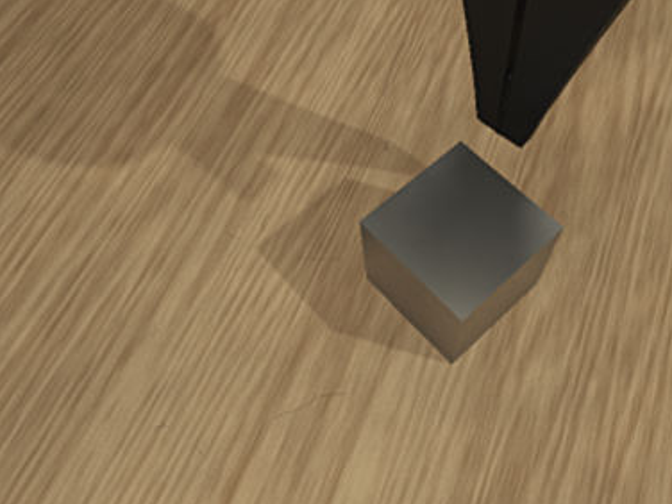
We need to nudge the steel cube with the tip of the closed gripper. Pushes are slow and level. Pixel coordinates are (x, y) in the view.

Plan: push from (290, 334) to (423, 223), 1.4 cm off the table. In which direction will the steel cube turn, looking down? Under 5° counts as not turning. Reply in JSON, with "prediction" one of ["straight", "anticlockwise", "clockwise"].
{"prediction": "clockwise"}
